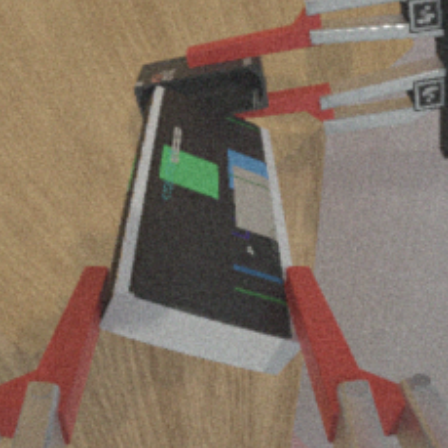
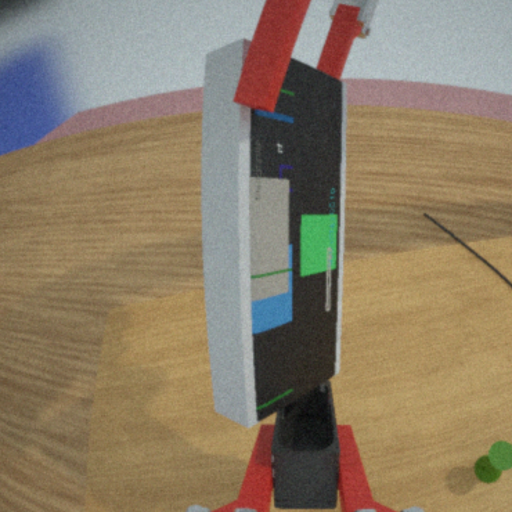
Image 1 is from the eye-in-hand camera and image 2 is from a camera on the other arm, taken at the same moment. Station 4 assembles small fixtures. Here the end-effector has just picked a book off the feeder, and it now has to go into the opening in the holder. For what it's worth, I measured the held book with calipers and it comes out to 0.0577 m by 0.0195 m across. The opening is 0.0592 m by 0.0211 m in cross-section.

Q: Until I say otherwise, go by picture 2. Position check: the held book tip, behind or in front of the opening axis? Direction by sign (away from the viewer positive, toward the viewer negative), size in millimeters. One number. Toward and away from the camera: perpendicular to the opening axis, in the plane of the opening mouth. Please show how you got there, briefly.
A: Picture 2: tip at (283, 390), opening at (305, 410)
Picture 1: tip at (205, 123), opening at (201, 97)
Let g be the gap along the axis, d the offset away from picture 2's camera, and s the offset to the right in picture 2
s ≈ -9.0 mm
In picture 2 it looks 8.0 mm out along the axis: 0.88 g + 0.48 d + 0.02 s = 8.0
In picture 1 it looks 3.6 mm across the axis (right is positive): -0.93 d - 0.37 s = 3.6
Solving: g = 9.5 mm, d = -0.3 mm
So: -0.3
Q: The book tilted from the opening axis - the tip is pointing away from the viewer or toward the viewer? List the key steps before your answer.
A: If it were straight, the book would be seen about 64° from end-on
It's seen about 62° from end-on
Its tail end leans 64 - 62 = 2° toward the viewer, so its tip points away from the viewer
So: away
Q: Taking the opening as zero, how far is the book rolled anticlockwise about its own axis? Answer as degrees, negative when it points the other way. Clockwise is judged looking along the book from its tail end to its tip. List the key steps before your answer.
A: Across its tip, its midline runs from (267, 384) to (301, 396)
Matched to the opening, that would run from (261, 389) to (305, 390)
So it's rolled about 37° clockwise
So: -37
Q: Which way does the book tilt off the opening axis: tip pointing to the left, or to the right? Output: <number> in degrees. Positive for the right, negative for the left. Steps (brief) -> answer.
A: Tip at (283, 390)
50 mm back along its center line: (282, 266)
If it were straight, that would be at (282, 265)
The difference has a component of 0.7 px to the left
At about 2.74 px/mm, that's 0.7 / 2.74 = 0.3 mm
Its tail end leans asin(0.3 / 50) = 0° that way
So: 0
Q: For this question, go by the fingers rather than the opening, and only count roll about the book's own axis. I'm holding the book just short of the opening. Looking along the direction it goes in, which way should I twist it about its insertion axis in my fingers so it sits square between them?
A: Counterclockwise
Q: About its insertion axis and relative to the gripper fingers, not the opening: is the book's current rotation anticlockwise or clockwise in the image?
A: clockwise
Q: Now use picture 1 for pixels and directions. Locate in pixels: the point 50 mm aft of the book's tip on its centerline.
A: (204, 186)
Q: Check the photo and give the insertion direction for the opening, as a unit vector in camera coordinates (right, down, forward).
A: [0.02, -0.47, 0.88]
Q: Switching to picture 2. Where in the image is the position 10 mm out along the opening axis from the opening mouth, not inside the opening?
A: (306, 388)
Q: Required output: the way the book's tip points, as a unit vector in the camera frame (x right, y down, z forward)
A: [-0.02, 0.96, 0.29]
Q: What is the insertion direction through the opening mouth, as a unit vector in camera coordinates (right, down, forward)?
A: [-0.02, 0.97, 0.26]
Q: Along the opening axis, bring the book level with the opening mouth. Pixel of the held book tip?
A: (284, 410)
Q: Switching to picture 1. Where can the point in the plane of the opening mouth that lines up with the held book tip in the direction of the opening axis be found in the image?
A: (206, 113)
